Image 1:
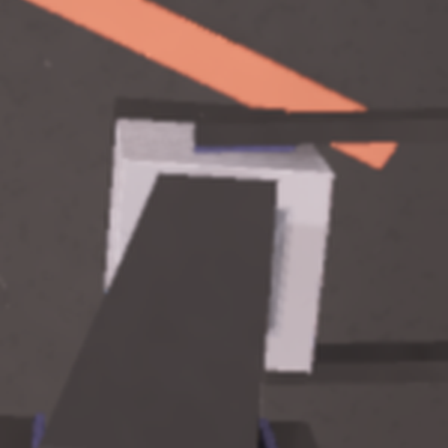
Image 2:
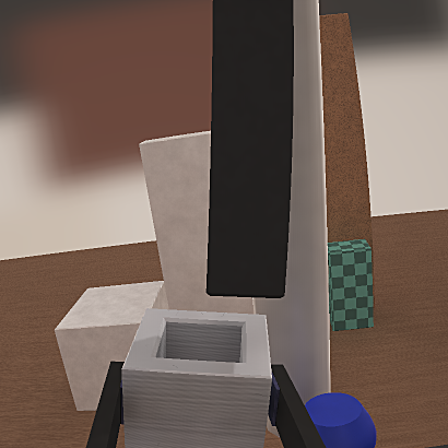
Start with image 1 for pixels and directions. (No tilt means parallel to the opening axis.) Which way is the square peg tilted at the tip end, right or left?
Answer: Right
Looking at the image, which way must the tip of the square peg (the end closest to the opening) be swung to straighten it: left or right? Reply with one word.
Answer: left
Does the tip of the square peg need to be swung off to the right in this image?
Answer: No.
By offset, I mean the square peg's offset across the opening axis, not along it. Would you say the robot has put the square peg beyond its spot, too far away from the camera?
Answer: No
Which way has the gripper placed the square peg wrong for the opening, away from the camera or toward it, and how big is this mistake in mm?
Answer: Toward the camera, 9.9 mm.
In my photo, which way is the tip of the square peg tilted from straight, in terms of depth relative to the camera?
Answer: Away from the camera
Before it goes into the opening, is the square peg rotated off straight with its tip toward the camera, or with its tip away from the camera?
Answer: It's rotated with its tip away from the camera.
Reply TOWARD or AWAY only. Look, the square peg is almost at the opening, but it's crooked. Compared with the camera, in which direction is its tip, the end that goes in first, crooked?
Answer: AWAY
